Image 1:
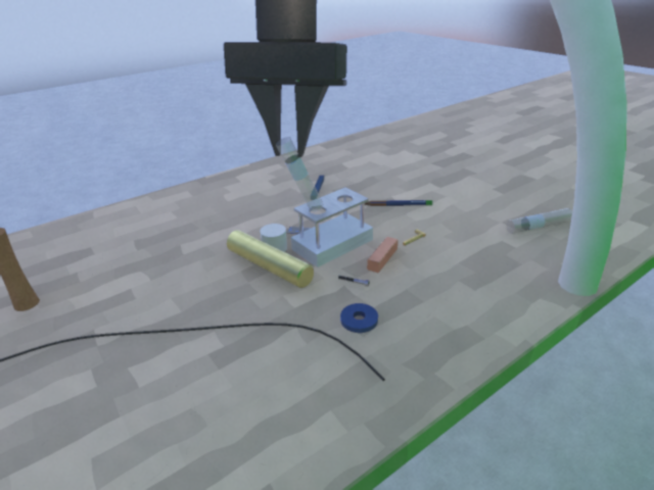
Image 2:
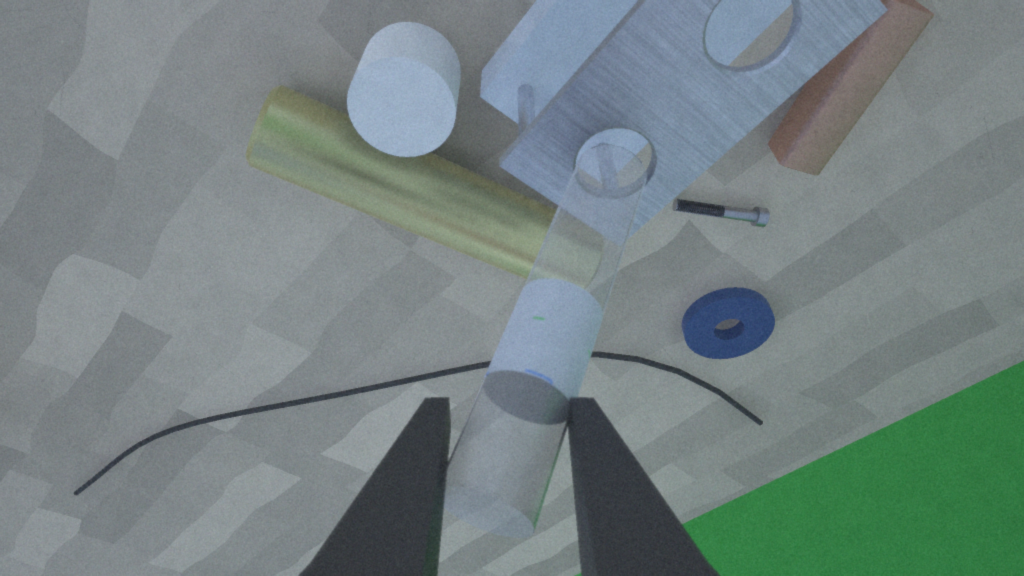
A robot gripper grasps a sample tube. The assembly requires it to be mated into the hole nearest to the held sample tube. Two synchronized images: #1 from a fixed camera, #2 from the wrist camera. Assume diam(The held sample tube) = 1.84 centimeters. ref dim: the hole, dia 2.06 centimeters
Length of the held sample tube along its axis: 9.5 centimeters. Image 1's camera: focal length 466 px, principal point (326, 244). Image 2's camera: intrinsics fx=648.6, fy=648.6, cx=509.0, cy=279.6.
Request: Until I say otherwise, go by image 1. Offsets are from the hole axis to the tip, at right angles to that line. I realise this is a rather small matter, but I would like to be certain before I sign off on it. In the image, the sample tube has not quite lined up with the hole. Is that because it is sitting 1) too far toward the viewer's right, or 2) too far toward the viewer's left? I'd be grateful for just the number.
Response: 2
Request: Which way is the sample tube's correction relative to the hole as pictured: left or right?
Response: Right
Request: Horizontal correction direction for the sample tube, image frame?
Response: right
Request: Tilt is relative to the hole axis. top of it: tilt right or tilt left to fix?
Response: right
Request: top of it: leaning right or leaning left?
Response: left
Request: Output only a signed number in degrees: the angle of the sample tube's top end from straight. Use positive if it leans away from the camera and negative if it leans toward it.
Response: -4
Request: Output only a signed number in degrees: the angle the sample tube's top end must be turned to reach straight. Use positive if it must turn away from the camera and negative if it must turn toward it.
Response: 4
